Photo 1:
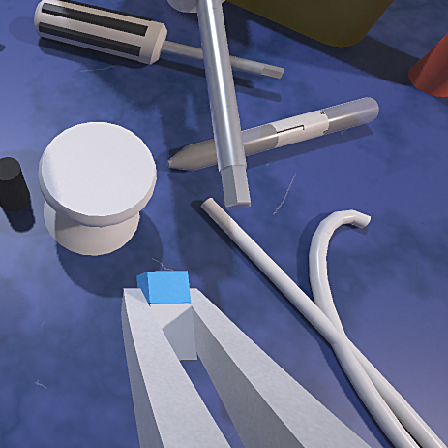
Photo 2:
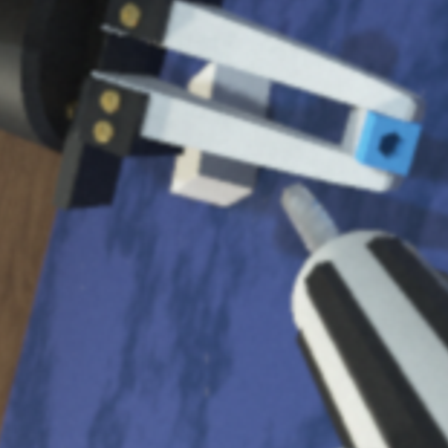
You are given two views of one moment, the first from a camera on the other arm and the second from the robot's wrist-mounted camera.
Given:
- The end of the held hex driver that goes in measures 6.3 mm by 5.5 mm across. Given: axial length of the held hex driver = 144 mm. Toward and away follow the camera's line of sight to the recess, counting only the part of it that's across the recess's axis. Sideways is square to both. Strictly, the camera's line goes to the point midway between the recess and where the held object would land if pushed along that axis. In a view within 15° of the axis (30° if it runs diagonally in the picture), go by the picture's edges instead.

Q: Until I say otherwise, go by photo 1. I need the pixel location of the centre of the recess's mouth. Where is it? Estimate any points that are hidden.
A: (160, 273)
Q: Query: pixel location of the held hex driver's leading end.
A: (238, 207)
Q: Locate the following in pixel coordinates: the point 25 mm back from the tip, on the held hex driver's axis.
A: (224, 116)
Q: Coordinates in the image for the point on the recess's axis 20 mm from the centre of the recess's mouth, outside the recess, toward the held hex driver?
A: (154, 207)
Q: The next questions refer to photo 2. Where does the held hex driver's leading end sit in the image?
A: (295, 197)
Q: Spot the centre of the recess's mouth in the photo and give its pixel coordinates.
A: (391, 145)
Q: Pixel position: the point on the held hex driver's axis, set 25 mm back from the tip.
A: (315, 227)
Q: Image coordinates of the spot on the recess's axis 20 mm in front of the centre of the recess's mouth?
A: (414, 163)
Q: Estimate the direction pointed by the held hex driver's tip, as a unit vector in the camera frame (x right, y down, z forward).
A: [-0.03, -0.31, 0.95]
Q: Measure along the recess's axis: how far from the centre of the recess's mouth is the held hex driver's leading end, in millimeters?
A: 13.6 mm
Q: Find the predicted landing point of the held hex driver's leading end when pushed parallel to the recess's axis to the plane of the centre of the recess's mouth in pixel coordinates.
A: (286, 184)
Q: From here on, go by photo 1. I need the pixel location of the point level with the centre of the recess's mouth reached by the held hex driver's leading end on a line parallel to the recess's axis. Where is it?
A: (246, 261)
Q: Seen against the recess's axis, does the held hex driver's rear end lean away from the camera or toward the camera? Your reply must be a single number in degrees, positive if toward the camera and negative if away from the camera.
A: -0.1
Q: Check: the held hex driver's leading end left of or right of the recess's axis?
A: right
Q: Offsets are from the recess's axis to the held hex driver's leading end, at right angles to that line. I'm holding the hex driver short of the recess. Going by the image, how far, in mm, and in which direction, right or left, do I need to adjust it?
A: 20.8 mm, left
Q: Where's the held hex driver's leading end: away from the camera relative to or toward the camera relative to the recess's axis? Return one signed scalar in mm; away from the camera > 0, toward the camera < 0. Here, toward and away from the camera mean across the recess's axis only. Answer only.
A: -13.1
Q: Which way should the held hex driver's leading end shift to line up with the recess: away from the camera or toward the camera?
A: away
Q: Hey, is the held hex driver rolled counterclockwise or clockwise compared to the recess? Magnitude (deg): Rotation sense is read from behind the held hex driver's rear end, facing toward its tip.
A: 0.0 degrees
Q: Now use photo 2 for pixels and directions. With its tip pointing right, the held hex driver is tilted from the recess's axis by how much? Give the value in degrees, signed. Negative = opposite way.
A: 0.0
